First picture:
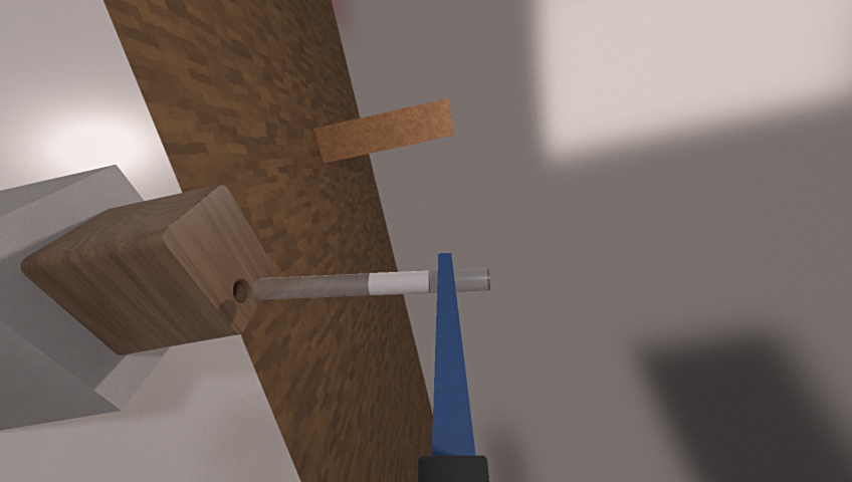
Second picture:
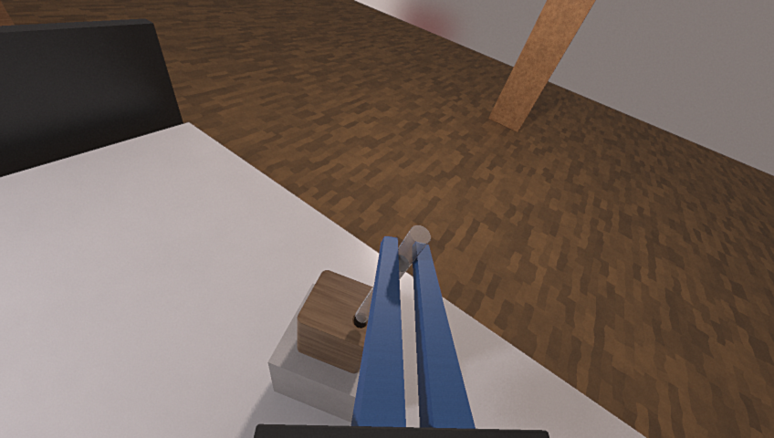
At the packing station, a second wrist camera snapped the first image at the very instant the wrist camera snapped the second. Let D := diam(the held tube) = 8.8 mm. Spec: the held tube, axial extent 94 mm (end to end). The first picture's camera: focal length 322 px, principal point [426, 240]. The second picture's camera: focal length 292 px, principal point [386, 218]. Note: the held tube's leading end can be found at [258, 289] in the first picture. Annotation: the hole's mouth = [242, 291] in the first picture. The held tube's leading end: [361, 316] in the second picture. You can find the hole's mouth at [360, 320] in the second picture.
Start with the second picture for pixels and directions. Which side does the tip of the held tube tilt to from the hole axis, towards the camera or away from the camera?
Away
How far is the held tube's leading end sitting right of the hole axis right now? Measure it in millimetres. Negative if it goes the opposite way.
-0.3
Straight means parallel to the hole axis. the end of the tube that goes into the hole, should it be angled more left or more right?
right
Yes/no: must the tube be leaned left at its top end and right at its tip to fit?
yes
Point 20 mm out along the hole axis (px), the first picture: [287, 283]
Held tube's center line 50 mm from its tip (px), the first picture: [378, 283]
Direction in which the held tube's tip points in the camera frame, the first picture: [-1.00, 0.05, 0.06]
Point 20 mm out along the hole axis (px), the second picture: [365, 306]
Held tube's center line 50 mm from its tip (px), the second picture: [386, 282]
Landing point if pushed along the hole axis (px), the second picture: [360, 321]
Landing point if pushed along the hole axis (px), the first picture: [241, 292]
